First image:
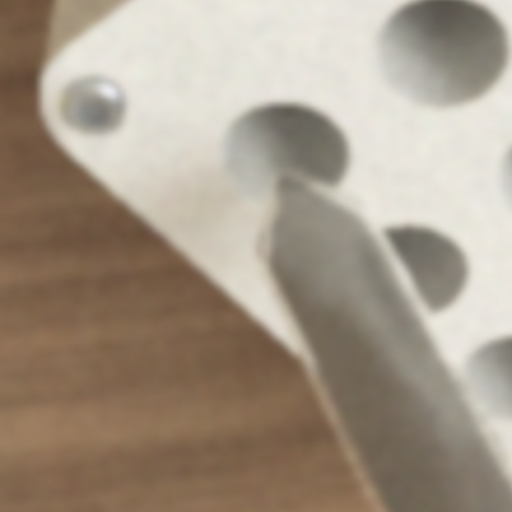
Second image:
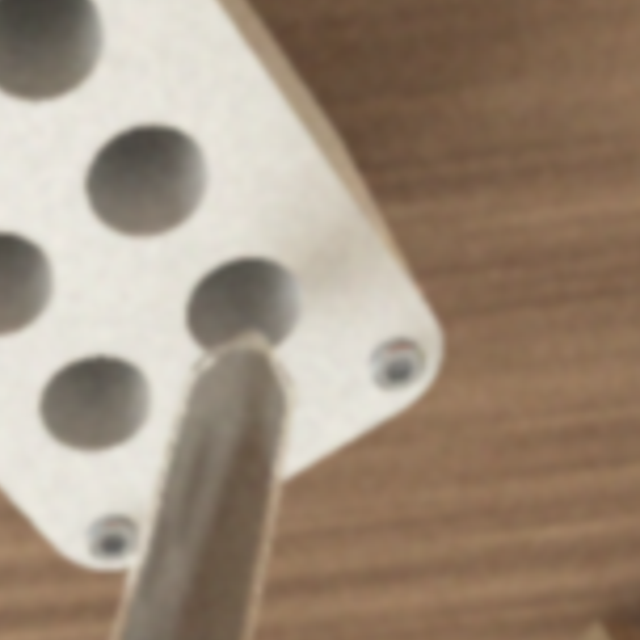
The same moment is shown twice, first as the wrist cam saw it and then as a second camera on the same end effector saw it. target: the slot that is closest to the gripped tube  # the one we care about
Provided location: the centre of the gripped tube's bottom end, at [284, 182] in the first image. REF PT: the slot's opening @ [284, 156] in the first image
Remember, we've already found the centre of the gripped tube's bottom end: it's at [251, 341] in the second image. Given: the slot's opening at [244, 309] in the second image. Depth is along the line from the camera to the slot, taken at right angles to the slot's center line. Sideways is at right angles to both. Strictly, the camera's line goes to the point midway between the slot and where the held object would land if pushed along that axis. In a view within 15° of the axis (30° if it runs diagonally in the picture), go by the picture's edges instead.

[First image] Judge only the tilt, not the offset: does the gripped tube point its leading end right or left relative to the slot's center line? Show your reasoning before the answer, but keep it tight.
Leading end at [284, 182]
30 mm back along its center line: [397, 398]
If it were straight, that would be at [278, 423]
The difference has a component of 118.7 px right
At about 13.1 px/mm, that's 118.7 / 13.1 = 9.1 mm
Its tail end leans asin(9.1 / 30) = 18° that way, so its leading end points left
Final answer: left

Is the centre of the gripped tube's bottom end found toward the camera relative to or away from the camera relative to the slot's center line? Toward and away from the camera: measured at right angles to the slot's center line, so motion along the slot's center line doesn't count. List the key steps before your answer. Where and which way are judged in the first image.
The first image: leading end at [284, 182], slot at [284, 156]
The second image: leading end at [251, 341], slot at [244, 309]
Let g be the gap along the axis, d the offset away from the first image's camera, and s the offset to the right in the first image
s ≈ 0.0 mm
In the first image it looks 2.2 mm out along the axis: 0.6 g + 0.8 d = 2.2
In the second image it looks 3.1 mm out along the axis: 0.54 g - 0.75 d - 0.39 s = 3.1
Solving: g = 4.7 mm, d = -0.8 mm
Final answer: toward

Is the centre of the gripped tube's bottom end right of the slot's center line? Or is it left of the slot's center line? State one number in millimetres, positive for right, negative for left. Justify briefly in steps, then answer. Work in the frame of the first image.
Leading end at [284, 182], slot at [284, 156]
Gap along the axis ≈ 4.7 mm
Pushed straight in, it lands at [284, 149]
Its miss has a component of 0.3 px right
Scale that way ≈ 11.33 px/mm
Offset = 0.3 / 11.33 = 0.0 mm
Final answer: 0.0

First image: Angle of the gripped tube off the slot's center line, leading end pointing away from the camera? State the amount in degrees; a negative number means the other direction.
3
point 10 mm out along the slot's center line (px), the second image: [264, 363]
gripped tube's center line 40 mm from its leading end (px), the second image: [190, 602]
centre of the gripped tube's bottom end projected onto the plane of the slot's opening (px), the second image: [242, 316]
